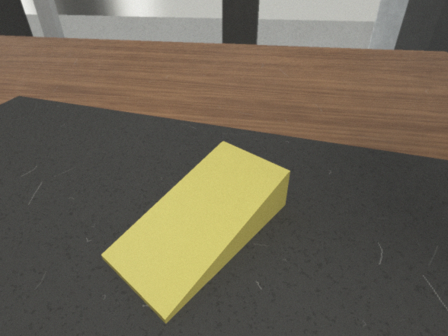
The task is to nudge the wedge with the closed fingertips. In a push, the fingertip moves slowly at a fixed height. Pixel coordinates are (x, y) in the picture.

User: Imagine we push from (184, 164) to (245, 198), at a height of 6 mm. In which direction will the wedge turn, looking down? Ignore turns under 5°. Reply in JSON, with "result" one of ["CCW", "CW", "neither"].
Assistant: {"result": "CW"}
